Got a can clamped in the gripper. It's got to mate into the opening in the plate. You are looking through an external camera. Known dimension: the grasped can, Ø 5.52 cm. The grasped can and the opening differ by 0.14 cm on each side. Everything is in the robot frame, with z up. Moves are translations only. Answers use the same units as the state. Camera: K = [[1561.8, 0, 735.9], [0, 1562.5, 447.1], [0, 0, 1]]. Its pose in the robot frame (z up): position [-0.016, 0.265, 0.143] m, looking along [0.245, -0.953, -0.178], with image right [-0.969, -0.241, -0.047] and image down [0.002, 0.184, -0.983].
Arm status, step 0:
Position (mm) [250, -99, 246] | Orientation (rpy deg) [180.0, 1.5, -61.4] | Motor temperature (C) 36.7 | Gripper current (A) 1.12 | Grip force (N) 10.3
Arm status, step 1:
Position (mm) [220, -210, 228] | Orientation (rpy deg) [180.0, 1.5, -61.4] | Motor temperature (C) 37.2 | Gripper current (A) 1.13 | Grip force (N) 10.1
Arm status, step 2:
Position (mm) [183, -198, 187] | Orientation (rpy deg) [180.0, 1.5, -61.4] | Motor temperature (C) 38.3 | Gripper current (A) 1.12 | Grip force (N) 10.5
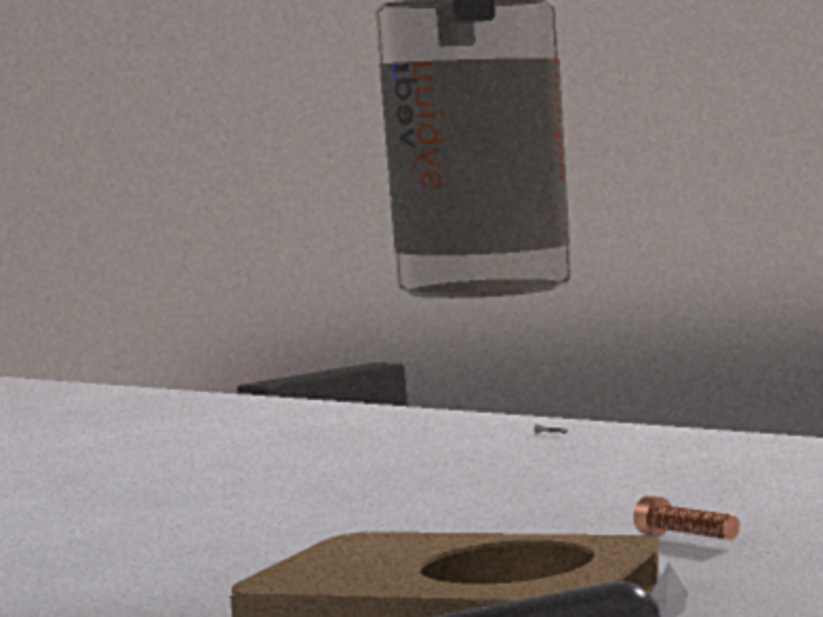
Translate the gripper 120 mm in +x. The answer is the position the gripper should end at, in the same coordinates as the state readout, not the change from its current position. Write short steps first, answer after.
Now at [183, -198, 187]
Move by [120, 0, 0]
x: 183 + 120 = 303
y: -198 + 0 = -198
z: 187 + 0 = 187
Final answer: [303, -198, 187]
